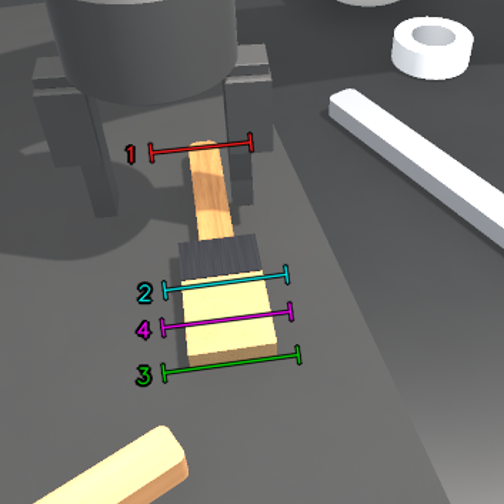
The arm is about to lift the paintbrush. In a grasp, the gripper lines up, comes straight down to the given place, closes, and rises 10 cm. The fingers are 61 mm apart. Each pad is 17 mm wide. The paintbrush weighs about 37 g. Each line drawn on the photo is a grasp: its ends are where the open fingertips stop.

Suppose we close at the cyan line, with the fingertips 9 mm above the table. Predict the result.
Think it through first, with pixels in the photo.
Open fingertips: (164, 290) and (286, 274)
Way in: clear.
The fingers overlap it by 4 mm from their tips.
Width at the pads: 39 mm
Once gripped, the pads press on it head-on.
Weight: about 37 g
Center of mass: (218, 253), 22 mm horizontally from the middle of where it's gripped
The pads can hold that.
Answer: It's held firmly, and lifts cleanly.
